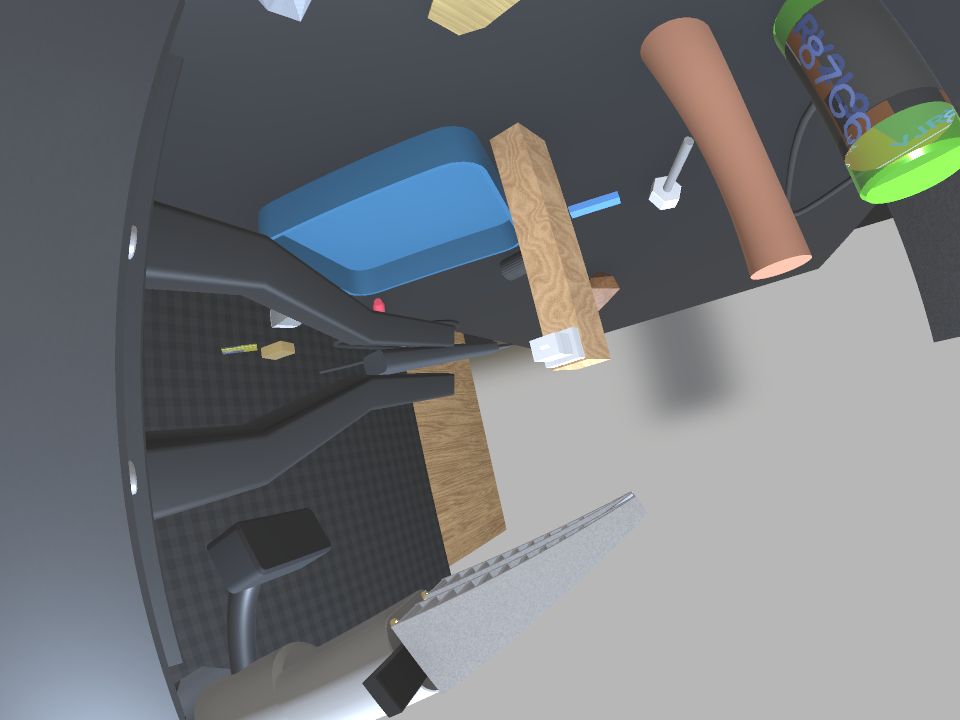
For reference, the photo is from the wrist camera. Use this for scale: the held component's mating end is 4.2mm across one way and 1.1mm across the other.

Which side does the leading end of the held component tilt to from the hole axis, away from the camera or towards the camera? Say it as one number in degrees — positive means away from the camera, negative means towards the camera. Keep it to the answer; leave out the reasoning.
2
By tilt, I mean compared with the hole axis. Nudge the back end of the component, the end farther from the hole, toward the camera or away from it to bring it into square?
Away from it
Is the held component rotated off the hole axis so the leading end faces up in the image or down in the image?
up
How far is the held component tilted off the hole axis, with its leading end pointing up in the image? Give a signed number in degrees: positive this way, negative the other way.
6
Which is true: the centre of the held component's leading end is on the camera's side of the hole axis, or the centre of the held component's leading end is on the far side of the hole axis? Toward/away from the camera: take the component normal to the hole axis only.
far side
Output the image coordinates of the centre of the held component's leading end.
(508, 345)
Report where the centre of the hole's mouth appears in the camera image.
(544, 347)
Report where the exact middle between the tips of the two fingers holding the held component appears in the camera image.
(441, 360)
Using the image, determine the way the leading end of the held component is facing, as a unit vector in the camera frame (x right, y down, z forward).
[0.59, -0.10, 0.80]
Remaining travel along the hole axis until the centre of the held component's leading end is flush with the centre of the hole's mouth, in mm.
14.4 mm
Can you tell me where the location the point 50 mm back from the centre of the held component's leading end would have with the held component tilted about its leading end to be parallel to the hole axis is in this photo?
(403, 341)
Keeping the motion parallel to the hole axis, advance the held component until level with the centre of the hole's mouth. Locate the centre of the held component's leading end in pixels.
(530, 346)
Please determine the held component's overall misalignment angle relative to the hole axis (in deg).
6°
